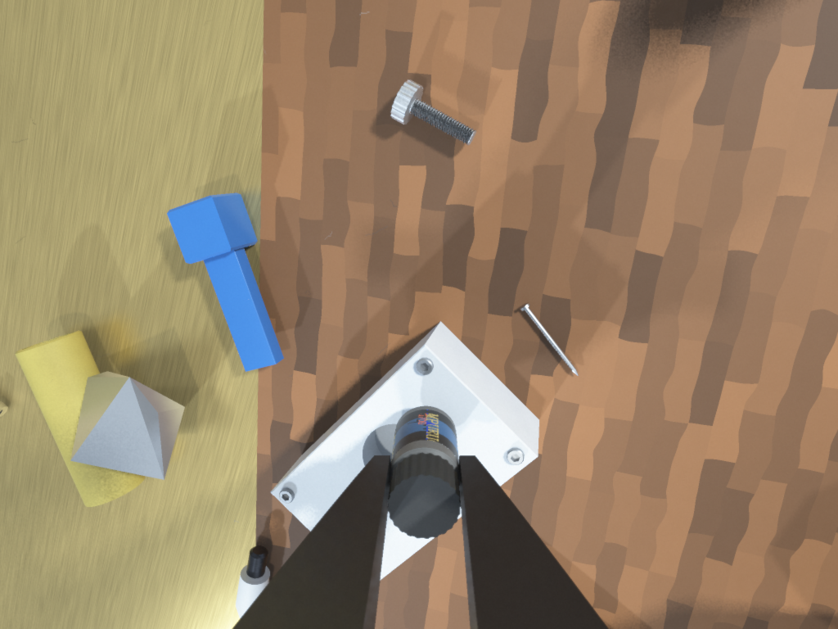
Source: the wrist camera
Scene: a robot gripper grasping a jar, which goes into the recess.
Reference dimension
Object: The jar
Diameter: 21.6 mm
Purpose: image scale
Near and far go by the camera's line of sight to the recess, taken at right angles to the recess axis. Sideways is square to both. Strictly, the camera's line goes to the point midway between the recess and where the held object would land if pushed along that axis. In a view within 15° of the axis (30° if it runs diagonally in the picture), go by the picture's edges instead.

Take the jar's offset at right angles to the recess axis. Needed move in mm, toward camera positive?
-18 mm
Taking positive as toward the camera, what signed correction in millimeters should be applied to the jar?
-18 mm
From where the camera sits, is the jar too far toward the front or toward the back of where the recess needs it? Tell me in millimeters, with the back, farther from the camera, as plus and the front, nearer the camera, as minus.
-18 mm
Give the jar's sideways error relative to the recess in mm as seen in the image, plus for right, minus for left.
+5 mm
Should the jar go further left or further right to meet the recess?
left
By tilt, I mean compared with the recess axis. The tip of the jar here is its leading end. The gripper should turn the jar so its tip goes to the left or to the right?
So the tip goes to the right.
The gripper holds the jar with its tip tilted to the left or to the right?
The tip is tilted to the left.
